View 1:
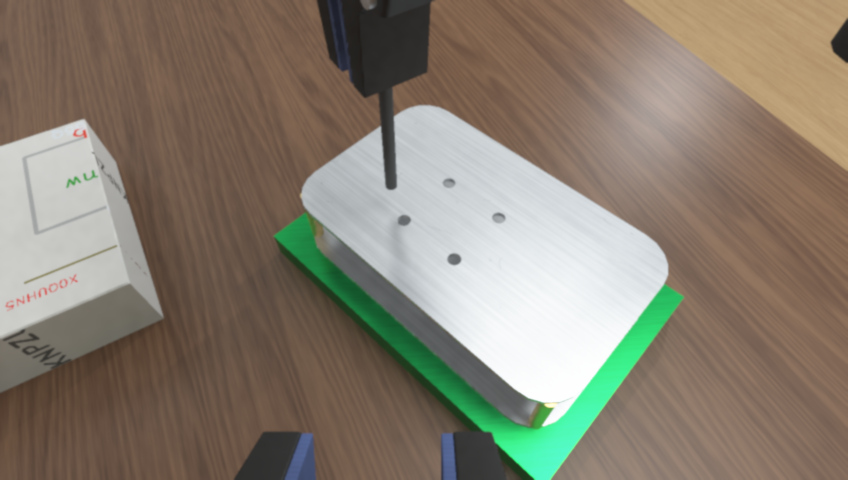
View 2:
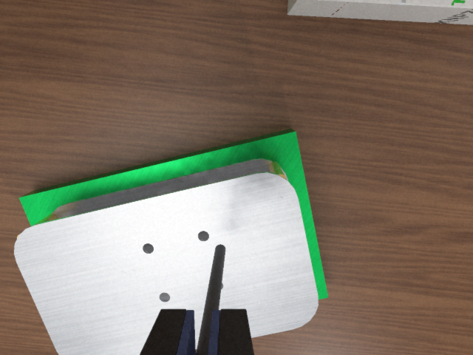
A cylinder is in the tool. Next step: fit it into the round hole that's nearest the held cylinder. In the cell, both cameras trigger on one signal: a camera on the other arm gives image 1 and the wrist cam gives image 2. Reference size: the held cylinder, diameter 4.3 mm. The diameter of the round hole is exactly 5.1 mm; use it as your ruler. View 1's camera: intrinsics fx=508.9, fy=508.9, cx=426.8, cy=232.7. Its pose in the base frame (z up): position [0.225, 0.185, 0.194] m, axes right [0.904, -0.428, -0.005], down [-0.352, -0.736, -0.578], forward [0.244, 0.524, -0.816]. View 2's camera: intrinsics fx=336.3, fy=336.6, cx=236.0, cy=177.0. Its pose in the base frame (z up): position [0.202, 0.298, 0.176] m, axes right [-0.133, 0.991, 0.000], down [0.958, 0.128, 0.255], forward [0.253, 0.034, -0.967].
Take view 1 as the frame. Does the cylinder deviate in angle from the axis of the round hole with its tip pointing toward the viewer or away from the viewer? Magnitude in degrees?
away, 1°

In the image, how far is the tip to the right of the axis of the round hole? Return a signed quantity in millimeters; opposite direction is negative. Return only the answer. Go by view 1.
-3.6

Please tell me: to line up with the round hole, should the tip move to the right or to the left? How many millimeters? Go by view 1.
right, 3.6 mm

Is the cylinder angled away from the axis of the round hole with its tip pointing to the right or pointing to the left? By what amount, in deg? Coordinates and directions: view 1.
left, 1°

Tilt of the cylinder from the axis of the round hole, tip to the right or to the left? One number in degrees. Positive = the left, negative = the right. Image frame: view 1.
1

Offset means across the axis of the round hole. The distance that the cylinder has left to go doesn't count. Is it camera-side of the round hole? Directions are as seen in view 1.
No.

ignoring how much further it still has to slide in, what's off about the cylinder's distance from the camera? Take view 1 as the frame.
it's too far

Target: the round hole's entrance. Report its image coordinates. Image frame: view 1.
(404, 220)

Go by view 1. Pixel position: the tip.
(391, 186)

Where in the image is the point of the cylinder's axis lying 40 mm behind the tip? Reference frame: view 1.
(385, 99)

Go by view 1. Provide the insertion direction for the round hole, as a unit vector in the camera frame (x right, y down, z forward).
[0.01, 0.58, 0.82]

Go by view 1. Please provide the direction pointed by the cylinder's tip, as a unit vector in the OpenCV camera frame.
[-0.02, 0.57, 0.82]

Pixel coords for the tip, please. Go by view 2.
(220, 248)

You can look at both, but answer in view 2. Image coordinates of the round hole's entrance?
(203, 236)

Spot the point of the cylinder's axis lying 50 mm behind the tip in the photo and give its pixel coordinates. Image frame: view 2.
(206, 340)

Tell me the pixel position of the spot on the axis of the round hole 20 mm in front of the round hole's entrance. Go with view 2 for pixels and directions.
(198, 258)

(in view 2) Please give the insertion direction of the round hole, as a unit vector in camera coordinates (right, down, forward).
[0.00, -0.25, 0.97]

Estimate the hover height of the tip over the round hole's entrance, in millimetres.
11.7 mm

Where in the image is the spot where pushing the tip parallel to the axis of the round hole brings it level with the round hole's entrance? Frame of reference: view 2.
(221, 236)

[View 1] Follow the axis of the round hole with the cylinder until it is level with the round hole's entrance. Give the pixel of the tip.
(393, 206)

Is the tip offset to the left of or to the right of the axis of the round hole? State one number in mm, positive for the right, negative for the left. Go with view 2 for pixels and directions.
7.8

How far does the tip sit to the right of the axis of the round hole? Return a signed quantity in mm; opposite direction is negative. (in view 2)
7.8
